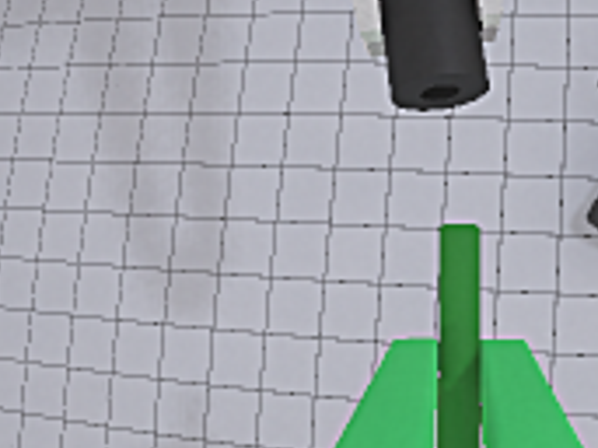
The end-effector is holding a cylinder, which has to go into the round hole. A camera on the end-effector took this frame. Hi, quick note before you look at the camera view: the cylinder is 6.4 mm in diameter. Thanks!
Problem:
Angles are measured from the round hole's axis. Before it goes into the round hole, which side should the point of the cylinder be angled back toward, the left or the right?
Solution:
It should be angled back toward the left.

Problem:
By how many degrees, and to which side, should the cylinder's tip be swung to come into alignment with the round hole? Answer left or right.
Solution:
8 degrees, left

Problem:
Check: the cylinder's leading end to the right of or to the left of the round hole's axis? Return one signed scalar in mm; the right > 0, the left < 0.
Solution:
-0.1

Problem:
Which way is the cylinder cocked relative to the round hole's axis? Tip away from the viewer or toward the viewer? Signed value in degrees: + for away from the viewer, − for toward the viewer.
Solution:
-1
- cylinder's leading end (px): (459, 227)
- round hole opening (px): (440, 93)
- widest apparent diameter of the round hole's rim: 41 px
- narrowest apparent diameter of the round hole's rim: 15 px
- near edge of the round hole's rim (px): (439, 85)
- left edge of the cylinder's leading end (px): (439, 227)
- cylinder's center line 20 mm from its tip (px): (459, 357)
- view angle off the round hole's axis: 69 degrees
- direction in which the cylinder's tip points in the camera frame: [0.00, -0.98, 0.20]
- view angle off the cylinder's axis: 79 degrees
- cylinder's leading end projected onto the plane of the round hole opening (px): (439, 93)
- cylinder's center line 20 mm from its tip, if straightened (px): (478, 355)
